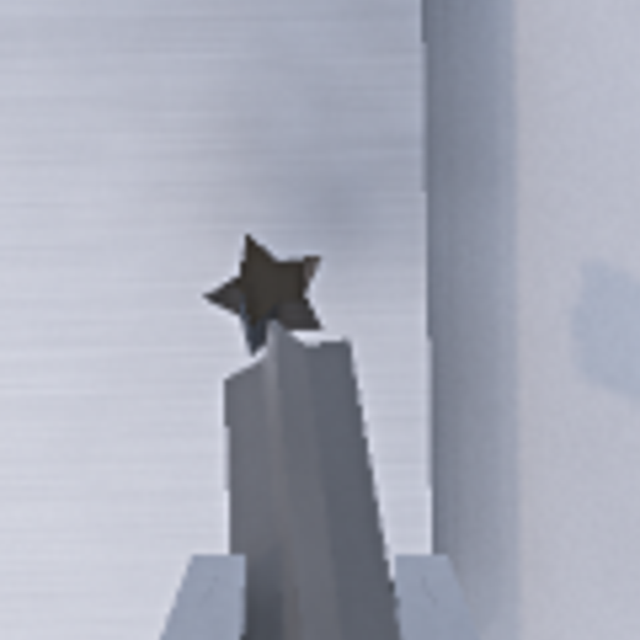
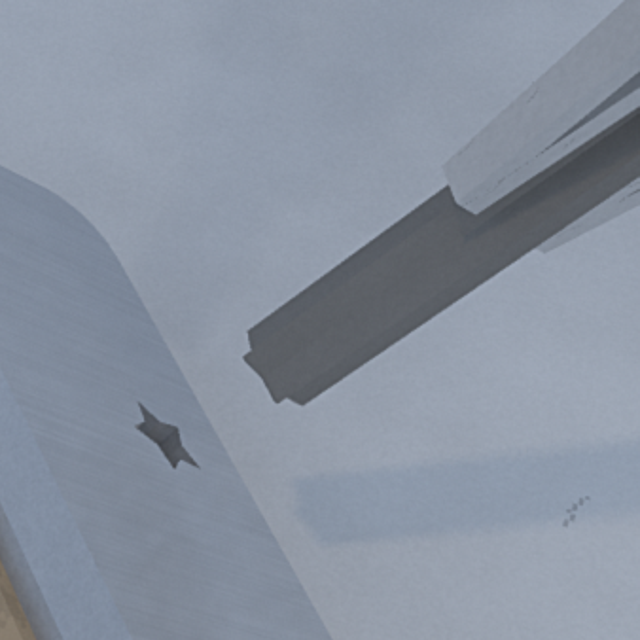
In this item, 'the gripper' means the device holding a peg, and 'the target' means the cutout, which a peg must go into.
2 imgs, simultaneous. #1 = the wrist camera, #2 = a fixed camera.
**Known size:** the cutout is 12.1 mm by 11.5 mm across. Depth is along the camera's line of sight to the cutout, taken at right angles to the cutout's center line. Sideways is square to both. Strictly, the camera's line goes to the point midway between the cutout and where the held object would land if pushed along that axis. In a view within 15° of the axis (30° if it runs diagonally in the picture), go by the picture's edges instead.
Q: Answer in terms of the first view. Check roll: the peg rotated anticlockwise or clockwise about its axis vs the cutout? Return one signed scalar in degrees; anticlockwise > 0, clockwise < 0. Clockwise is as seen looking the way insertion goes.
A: -1
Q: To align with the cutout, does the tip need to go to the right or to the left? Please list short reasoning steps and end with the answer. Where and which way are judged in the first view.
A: Tip at [292, 375], cutout at [269, 295]
Gap along the axis ≈ 14.8 mm
Pushed straight in, it lands at [289, 313]
Its miss has a component of 20.0 px to the right
Scale that way ≈ 10.6 px/mm
Offset = 20.0 / 10.6 = 1.9 mm
=> Left
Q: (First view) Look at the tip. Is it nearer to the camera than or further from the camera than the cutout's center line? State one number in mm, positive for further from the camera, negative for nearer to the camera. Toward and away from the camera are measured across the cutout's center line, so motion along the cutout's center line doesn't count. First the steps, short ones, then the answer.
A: The first view: tip at [292, 375], cutout at [269, 295]
The second view: tip at [267, 373], cutout at [165, 438]
Let g be the gap along the axis, d the offset away from the first view's camera, and s the offset to the right in the first view
s ≈ 1.9 mm
In the first view it looks 6.8 mm out along the axis: 0.35 g + 0.94 d - 0.01 s = 6.8
In the second view it looks 14.0 mm out along the axis: 0.94 g - 0.2 d + 0.28 s = 14.0
Solving: g = 14.7 mm, d = 1.8 mm
=> 1.8
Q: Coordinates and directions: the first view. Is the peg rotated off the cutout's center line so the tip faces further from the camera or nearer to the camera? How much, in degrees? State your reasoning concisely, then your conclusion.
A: If it were straight, the peg would be seen about 22° from end-on
It's seen about 29° from end-on
Its rear end leans 29 - 22 = 7° further from the camera, so its tip points nearer to the camera
=> Nearer, 7°
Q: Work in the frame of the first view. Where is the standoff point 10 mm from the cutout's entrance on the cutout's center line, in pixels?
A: [270, 335]
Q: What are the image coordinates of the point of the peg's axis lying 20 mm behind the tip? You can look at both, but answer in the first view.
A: [307, 507]
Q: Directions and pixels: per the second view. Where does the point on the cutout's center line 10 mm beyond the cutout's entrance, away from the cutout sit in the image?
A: [223, 385]
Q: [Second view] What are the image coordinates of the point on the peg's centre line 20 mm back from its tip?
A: [410, 273]
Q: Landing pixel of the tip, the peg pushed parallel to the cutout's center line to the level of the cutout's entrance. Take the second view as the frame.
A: [179, 452]
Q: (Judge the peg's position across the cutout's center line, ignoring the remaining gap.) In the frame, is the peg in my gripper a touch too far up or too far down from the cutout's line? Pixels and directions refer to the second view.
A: down
